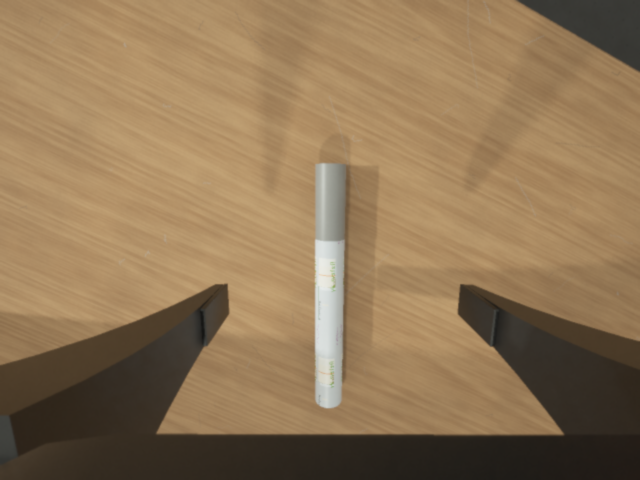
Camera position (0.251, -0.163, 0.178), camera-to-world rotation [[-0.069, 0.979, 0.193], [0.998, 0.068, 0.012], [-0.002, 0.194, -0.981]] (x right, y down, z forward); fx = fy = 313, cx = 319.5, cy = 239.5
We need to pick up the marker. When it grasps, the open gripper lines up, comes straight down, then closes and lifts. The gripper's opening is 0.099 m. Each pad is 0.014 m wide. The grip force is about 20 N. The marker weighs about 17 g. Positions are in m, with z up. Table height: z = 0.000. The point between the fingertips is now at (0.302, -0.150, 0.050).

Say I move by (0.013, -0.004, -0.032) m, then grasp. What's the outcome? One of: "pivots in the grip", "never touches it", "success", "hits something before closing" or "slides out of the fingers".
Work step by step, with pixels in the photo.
Open fingertips: (238, 299) and (421, 299)
Their height above the table: 0.018 m
Way in: clear.
Between the pads: nothing. They close 0.002 m short of it.
Answer: never touches it

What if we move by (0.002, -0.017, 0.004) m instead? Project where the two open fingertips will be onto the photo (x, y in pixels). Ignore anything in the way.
(186, 303) and (421, 303)

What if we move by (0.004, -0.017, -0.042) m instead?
(220, 274) and (395, 274)
